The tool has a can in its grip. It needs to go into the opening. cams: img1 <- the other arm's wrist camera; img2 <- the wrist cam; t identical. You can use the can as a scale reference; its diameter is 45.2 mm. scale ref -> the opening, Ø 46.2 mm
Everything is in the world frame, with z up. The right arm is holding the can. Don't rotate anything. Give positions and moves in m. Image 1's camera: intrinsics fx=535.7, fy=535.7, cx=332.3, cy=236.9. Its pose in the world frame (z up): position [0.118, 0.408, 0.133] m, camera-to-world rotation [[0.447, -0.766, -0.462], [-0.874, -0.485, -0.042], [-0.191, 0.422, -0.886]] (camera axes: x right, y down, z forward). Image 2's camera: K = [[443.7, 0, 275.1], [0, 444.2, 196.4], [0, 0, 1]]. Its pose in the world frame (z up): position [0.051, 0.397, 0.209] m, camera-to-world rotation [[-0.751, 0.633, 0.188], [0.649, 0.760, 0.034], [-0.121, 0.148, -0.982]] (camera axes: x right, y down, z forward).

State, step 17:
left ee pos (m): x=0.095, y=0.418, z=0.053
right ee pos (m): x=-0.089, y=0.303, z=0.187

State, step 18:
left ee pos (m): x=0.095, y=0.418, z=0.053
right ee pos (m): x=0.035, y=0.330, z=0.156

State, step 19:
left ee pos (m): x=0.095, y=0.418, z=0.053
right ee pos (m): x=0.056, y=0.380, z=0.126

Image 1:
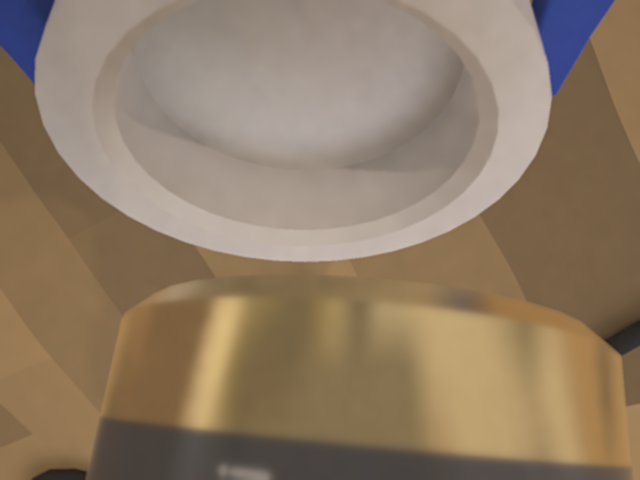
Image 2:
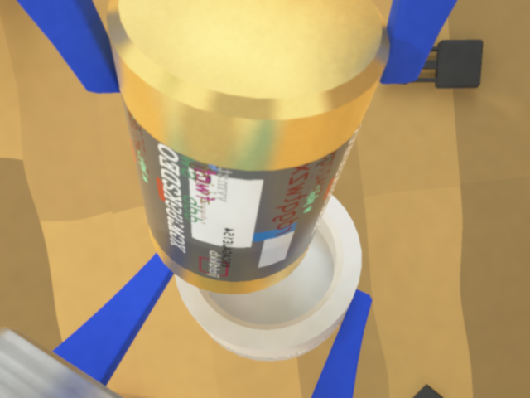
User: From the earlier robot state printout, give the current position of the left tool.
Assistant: x=0.095, y=0.418, z=0.053

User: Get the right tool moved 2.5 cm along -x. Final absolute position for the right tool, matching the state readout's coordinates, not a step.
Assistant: x=0.031, y=0.380, z=0.126

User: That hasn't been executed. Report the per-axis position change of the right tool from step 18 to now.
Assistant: x=0.021, y=0.050, z=-0.030

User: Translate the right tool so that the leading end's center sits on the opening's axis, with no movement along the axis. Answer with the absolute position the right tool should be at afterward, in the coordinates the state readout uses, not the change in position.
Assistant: x=0.050, y=0.385, z=0.125
